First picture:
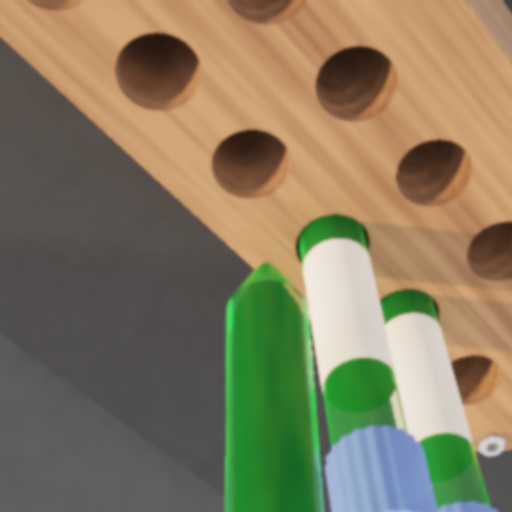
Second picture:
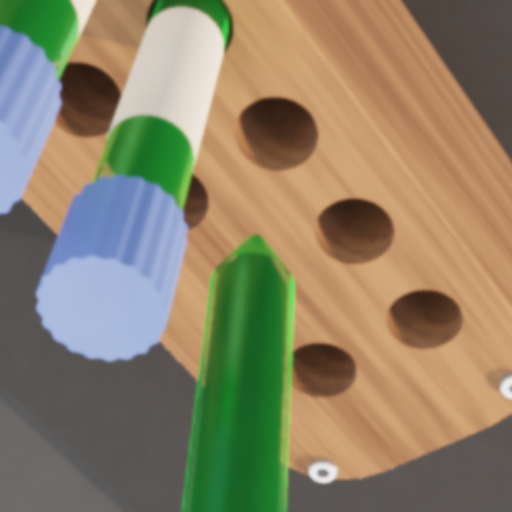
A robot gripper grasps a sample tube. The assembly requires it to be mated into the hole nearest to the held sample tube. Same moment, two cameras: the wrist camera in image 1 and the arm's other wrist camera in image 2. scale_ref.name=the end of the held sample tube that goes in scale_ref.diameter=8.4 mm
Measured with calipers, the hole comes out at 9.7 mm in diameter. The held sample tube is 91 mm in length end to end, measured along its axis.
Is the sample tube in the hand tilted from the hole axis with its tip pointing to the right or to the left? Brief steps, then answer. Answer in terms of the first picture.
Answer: Tip at (266, 269)
30 mm back along its center line: (273, 468)
If it were straight, that would be at (290, 470)
The difference has a component of 16.9 px to the left
At about 11.24 px/mm, that's 16.9 / 11.24 = 1.5 mm
Its back end leans asin(1.5 / 30) = 3° that way, so its tip points to the right
Answer: Right
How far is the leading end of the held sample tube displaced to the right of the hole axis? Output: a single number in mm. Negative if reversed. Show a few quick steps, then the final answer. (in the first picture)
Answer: Tip at (266, 269), hole at (251, 164)
Gap along the axis ≈ 21.6 mm
Pushed straight in, it lands at (253, 163)
Its miss has a component of 2.3 px to the right
Scale that way ≈ 8.27 px/mm
Offset = 2.3 / 8.27 = 0.3 mm
Answer: 0.3
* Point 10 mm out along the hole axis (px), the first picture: (256, 210)
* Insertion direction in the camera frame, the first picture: [-0.12, -0.67, 0.73]
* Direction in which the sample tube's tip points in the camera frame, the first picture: [-0.07, -0.66, 0.75]
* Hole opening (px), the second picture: (276, 134)
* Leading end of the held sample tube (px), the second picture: (255, 242)
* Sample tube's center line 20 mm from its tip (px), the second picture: (245, 371)
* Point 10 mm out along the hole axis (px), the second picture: (268, 180)
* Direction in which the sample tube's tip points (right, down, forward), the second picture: [0.07, -0.67, 0.74]
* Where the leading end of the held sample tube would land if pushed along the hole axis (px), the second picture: (274, 135)
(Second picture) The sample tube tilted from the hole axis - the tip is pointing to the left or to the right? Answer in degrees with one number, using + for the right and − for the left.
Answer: -3
